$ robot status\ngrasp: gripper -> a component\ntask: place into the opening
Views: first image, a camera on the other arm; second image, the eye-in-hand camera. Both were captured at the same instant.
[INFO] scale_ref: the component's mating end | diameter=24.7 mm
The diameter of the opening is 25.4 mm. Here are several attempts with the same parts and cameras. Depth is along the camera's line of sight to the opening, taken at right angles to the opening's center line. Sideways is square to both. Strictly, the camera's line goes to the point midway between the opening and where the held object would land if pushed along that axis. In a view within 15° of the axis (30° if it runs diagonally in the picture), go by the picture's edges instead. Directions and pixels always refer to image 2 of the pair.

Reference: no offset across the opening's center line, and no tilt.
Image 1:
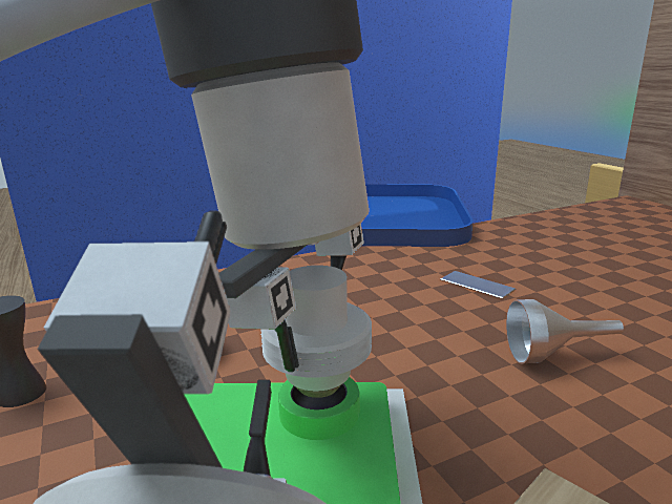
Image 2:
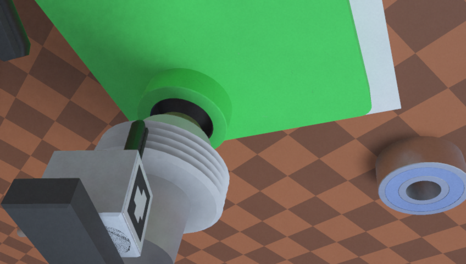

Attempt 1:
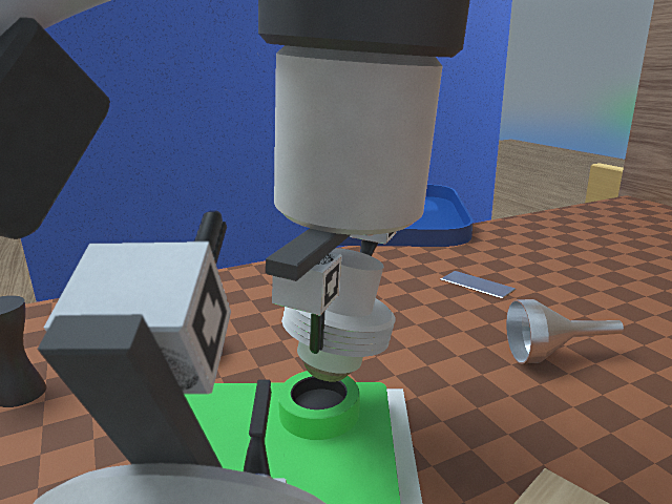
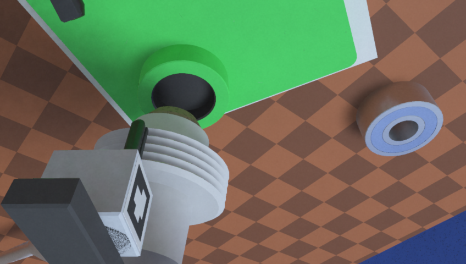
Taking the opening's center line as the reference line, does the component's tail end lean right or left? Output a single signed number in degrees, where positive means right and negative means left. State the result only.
-9
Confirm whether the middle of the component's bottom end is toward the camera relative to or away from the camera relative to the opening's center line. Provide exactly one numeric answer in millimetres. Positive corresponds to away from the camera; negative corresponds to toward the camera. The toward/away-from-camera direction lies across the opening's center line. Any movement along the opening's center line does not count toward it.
1.6
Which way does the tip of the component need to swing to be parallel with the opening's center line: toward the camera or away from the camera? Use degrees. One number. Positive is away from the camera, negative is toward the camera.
12
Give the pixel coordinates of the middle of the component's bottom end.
(174, 121)
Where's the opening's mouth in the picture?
(183, 99)
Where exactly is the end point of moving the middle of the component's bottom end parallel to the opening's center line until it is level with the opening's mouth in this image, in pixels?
(176, 101)
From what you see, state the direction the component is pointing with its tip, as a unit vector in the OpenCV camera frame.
[0.12, -0.81, 0.57]

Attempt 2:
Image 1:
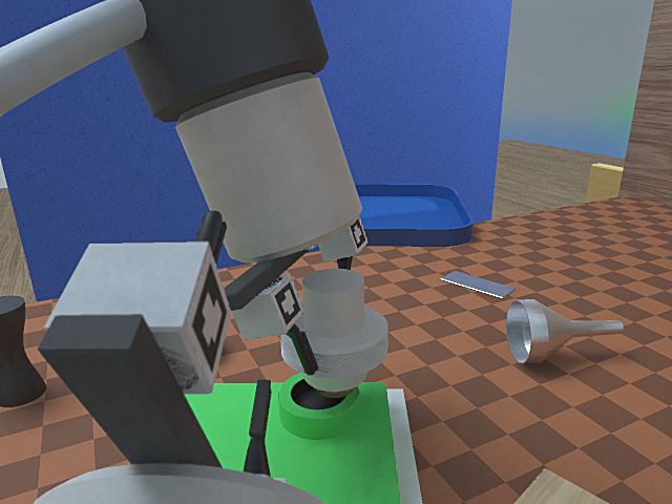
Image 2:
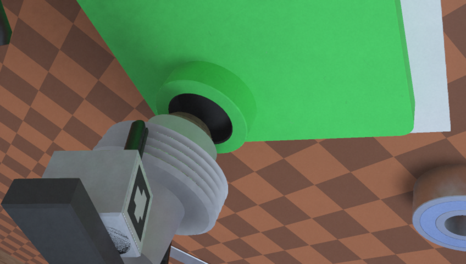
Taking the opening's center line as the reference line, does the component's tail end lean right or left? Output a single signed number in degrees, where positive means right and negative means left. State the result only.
0
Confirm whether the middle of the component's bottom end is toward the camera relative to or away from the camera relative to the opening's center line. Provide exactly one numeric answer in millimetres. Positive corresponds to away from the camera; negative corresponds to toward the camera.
8.5
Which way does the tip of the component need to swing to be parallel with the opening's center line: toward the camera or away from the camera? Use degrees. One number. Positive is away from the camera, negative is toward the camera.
0
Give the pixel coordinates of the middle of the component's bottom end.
(188, 129)
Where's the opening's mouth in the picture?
(200, 120)
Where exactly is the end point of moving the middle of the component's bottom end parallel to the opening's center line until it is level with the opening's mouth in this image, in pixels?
(189, 129)
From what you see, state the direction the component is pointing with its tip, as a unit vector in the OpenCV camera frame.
[0.33, -0.70, 0.63]

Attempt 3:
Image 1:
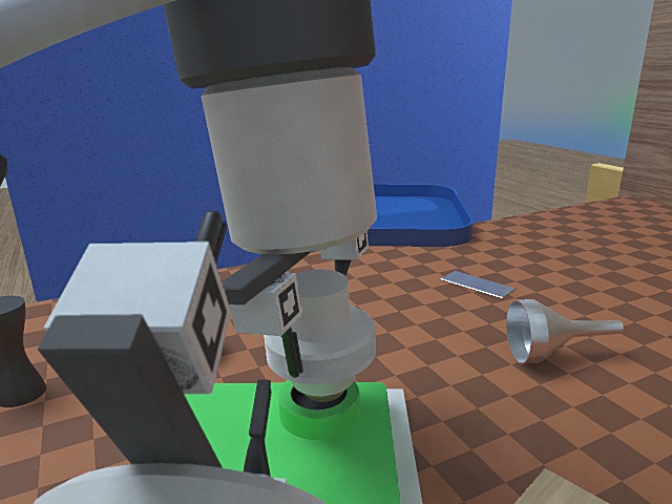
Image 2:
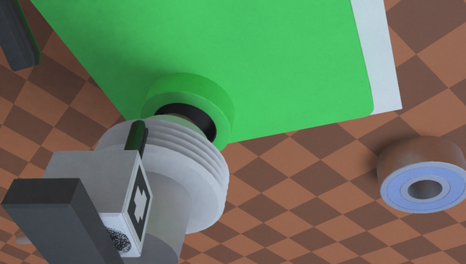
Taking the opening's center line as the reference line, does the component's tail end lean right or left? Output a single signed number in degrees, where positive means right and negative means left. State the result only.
0
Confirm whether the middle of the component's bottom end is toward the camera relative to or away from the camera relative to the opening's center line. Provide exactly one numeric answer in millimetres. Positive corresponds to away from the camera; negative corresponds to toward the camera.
1.1
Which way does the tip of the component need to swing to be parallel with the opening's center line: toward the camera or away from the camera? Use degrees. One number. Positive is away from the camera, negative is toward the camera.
-3
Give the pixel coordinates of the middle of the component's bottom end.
(176, 131)
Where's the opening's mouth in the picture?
(184, 127)
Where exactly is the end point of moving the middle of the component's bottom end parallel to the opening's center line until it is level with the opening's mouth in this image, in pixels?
(177, 127)
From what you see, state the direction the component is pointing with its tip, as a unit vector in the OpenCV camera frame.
[0.12, -0.67, 0.73]

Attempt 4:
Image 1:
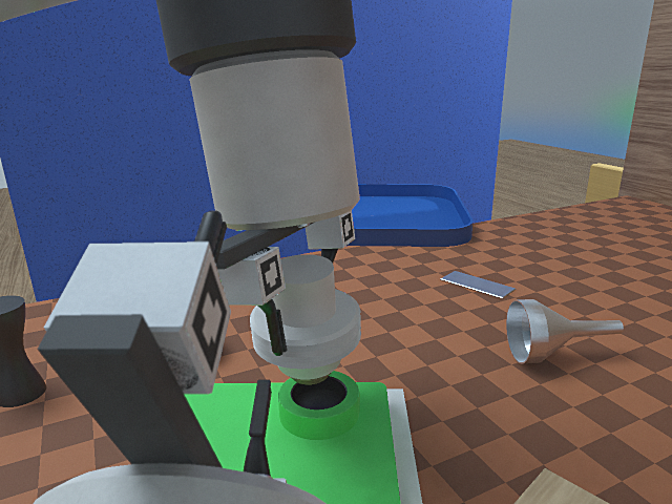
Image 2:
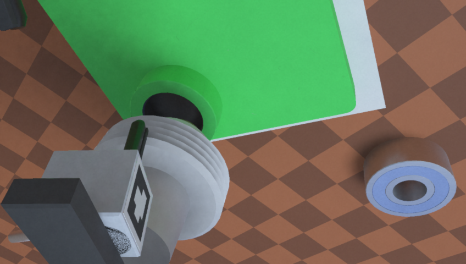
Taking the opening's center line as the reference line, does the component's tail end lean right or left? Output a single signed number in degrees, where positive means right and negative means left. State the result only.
-2
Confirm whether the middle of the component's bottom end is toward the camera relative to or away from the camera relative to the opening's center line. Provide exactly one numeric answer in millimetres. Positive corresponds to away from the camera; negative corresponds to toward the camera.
0.5
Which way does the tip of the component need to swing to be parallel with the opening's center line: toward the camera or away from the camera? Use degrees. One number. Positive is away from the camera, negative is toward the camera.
-5
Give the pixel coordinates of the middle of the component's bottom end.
(181, 137)
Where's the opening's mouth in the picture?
(172, 118)
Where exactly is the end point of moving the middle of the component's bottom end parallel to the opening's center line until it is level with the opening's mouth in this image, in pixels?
(186, 125)
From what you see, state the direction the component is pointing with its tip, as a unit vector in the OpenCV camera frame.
[0.18, -0.58, 0.79]
